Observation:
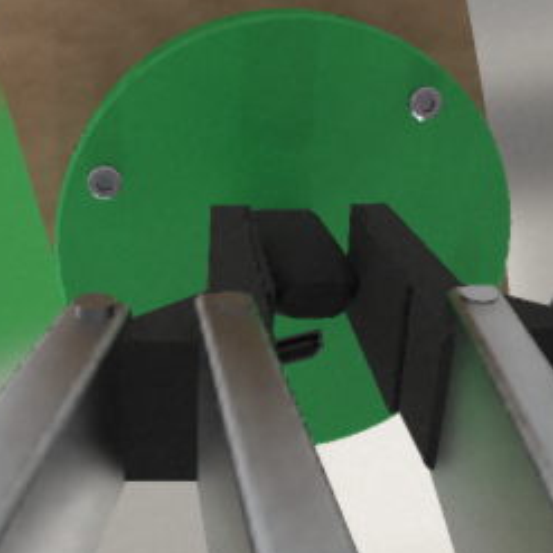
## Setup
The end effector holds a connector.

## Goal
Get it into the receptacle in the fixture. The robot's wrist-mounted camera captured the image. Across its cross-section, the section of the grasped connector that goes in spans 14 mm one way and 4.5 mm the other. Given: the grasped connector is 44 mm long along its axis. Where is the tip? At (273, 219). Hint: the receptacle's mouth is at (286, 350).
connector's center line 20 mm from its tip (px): (290, 251)
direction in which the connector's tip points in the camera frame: [-0.03, -0.24, 0.97]
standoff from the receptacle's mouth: 1.9 mm
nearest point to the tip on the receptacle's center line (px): (287, 354)
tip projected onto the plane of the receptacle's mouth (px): (272, 215)

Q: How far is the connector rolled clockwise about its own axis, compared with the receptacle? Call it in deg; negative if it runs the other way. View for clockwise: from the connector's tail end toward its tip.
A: 14

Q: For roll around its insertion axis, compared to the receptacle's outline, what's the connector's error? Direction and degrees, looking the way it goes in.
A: Clockwise 14°

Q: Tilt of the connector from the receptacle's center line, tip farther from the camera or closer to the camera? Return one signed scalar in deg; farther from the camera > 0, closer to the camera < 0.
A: 2

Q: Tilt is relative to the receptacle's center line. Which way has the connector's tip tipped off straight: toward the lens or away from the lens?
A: Away from the lens, by 2°.

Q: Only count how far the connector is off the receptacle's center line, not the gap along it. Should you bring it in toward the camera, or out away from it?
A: Out away from it

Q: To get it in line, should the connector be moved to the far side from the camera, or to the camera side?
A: To the far side from the camera, 29.3 mm.
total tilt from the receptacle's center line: 2°
